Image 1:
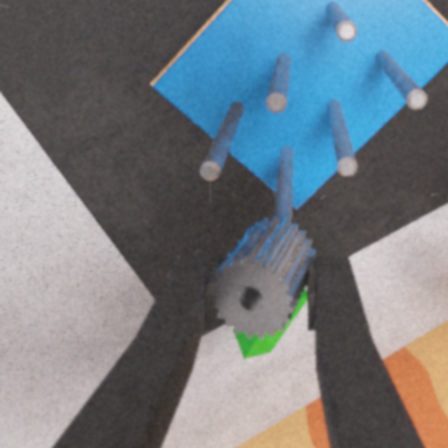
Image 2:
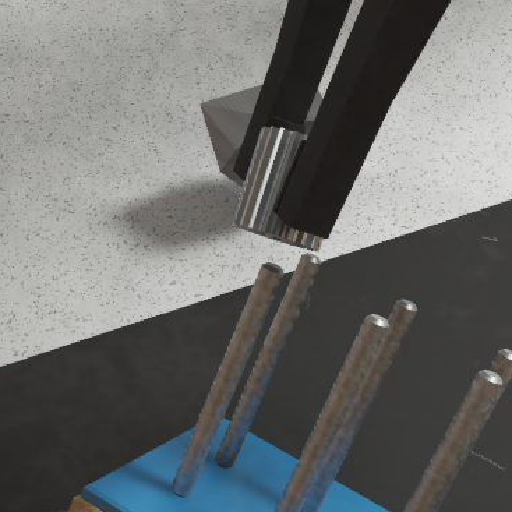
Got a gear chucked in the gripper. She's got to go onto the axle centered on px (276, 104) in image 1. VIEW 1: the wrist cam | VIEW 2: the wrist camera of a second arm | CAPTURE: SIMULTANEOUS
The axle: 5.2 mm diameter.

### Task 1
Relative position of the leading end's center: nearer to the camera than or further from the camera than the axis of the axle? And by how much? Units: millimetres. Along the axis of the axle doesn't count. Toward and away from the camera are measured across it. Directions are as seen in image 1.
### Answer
Further, 38.0 mm
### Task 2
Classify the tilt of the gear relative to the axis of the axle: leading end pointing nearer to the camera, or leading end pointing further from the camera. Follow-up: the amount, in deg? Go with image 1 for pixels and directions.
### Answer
Further, 0.7°
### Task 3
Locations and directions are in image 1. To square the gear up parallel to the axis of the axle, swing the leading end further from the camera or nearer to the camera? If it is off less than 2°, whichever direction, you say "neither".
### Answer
neither
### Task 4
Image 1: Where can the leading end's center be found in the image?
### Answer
(279, 252)
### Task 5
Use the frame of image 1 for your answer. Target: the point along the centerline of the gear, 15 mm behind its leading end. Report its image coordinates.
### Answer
(259, 284)
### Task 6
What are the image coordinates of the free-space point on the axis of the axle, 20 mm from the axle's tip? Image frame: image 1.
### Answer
(272, 129)
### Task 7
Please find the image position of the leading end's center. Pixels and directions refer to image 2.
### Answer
(274, 237)
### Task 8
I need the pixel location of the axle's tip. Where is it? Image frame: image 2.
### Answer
(408, 302)
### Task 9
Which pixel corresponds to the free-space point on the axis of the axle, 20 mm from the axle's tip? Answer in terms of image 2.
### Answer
(448, 221)
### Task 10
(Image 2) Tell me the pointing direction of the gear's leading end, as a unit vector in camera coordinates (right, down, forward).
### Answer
[-0.30, 0.94, 0.15]
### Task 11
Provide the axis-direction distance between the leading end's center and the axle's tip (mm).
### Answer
5.7 mm
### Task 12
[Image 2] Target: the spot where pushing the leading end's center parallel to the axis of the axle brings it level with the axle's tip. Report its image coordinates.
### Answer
(264, 262)
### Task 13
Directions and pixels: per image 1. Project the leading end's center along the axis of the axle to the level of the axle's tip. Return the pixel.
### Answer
(280, 240)
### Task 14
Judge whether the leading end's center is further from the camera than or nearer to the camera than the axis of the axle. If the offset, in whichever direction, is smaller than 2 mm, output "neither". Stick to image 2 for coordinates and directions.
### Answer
Nearer
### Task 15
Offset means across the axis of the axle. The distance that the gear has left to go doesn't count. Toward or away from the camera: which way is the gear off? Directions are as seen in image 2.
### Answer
Toward the camera
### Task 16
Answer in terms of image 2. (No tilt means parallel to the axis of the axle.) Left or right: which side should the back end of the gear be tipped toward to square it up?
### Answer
Right
